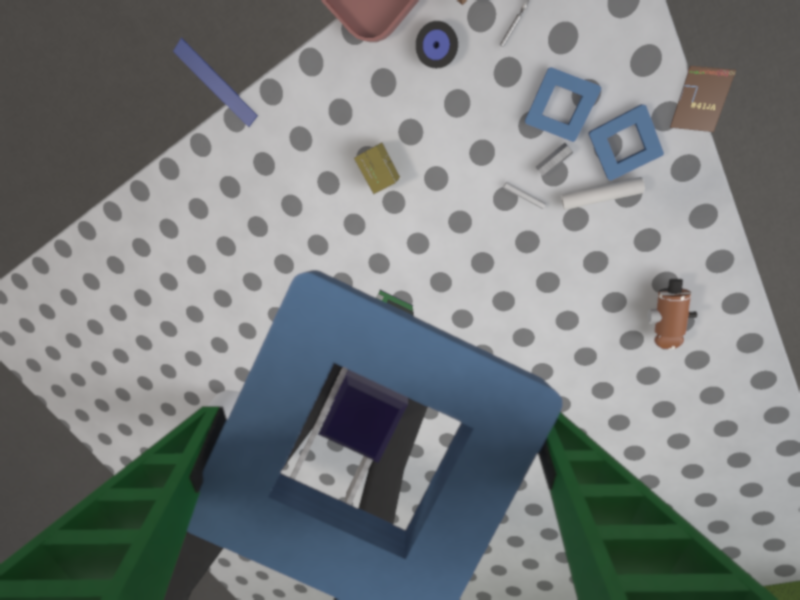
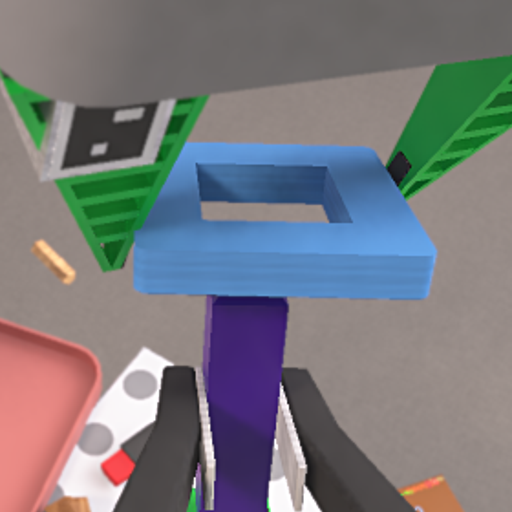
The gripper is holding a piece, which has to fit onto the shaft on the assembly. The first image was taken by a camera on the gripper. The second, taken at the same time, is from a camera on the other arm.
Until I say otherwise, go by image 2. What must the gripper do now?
It's lined up and straight, so slide it straight on.
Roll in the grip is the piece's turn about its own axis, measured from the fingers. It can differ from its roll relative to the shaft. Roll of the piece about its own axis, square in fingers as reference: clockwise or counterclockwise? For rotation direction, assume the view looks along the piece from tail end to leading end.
Clockwise
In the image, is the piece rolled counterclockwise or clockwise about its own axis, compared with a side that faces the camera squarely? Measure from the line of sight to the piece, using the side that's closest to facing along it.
Counterclockwise
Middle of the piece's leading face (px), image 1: (373, 441)
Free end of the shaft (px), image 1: (361, 421)
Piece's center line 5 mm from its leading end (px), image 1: (371, 453)
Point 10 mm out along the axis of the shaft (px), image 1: (357, 441)
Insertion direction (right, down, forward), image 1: [0.00, -0.10, 1.00]
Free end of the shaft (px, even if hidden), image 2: (247, 280)
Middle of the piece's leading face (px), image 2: (265, 231)
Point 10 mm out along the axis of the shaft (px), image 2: (251, 234)
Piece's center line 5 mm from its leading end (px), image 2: (267, 207)
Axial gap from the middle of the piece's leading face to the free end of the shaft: 0.0101 m
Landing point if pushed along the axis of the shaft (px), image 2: (260, 277)
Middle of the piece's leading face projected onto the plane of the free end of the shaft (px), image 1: (376, 421)
